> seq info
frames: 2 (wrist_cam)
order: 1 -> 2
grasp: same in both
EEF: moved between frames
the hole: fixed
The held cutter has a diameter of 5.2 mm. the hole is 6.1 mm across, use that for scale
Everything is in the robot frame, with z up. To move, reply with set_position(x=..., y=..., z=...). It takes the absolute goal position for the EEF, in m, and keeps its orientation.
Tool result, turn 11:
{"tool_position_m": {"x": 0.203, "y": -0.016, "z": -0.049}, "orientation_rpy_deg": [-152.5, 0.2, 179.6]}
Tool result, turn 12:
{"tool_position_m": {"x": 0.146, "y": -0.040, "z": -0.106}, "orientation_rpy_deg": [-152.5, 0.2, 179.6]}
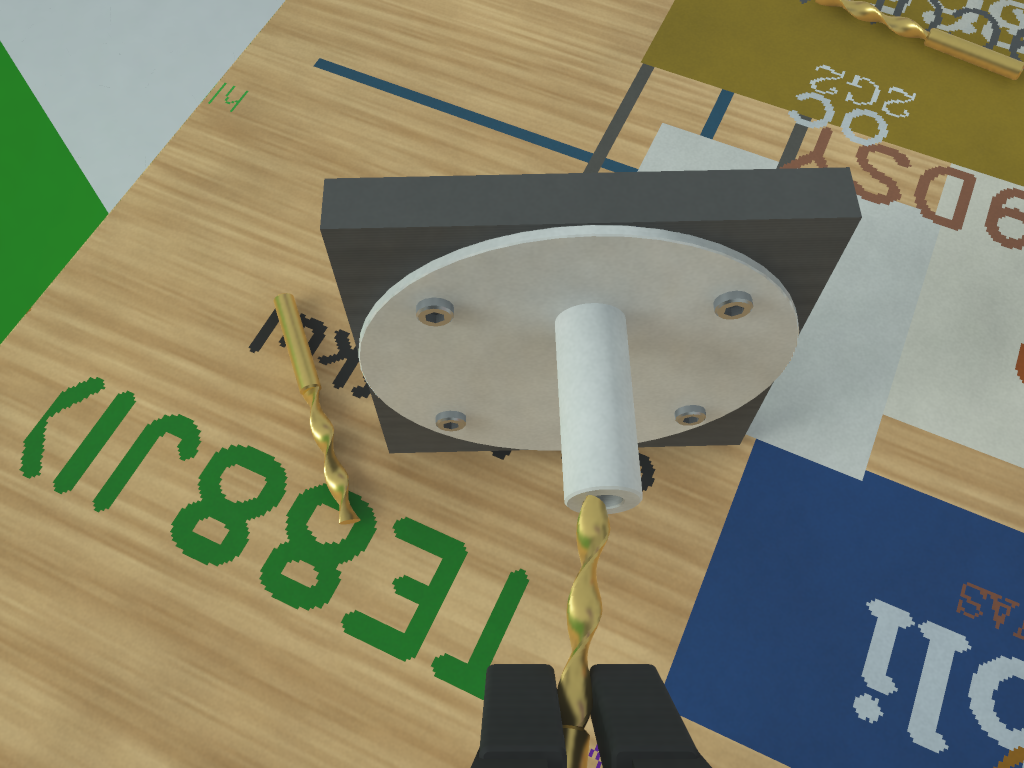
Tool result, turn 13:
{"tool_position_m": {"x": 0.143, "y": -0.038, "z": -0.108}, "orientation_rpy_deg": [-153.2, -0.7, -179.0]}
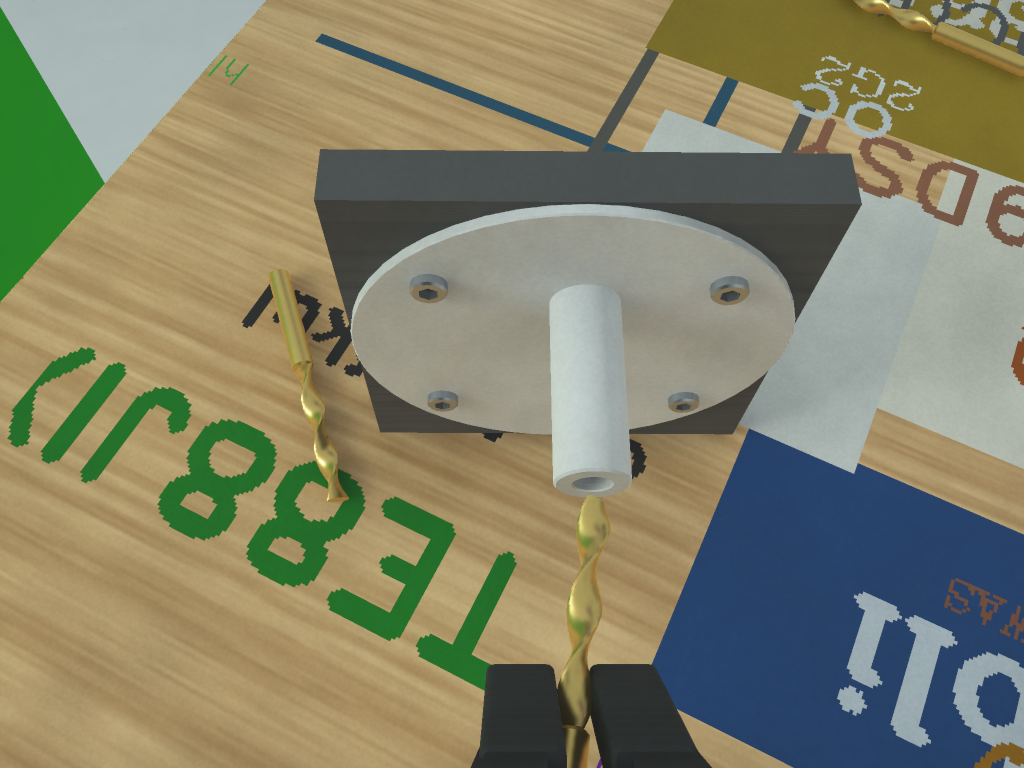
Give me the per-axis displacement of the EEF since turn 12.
{"x": -0.003, "y": 0.002, "z": -0.002}

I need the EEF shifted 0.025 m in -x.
set_position(x=0.118, y=-0.038, z=-0.108)
